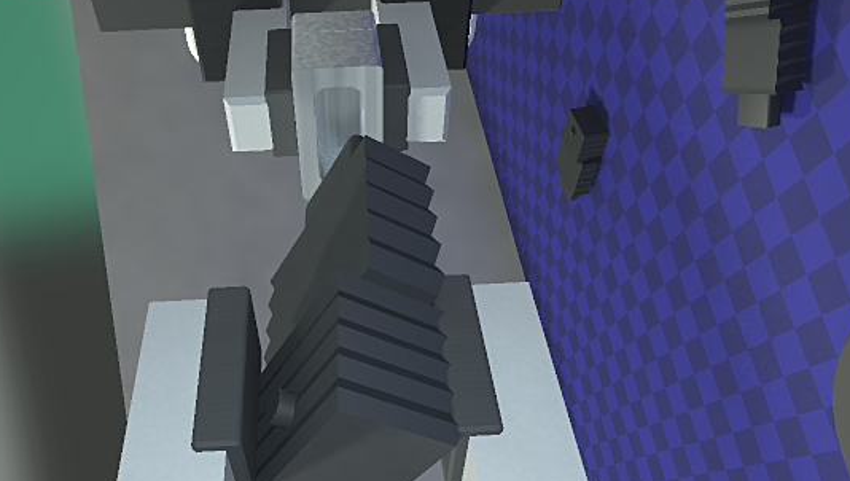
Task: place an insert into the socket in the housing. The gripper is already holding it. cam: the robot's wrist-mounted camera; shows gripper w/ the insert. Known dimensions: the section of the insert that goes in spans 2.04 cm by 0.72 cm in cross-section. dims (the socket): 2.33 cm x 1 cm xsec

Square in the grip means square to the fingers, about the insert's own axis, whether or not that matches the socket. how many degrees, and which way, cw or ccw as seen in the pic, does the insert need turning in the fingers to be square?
31° ccw
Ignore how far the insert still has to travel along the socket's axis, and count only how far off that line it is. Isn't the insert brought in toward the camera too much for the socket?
Yes
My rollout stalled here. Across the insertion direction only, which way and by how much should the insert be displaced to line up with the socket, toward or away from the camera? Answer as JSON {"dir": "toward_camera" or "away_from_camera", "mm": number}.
{"dir": "away_from_camera", "mm": 5}
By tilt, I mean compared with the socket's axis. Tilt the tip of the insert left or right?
Left
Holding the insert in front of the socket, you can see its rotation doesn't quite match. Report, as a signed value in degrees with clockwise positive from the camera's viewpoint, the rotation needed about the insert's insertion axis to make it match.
-31 degrees
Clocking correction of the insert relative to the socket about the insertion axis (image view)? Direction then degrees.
CCW 31 deg
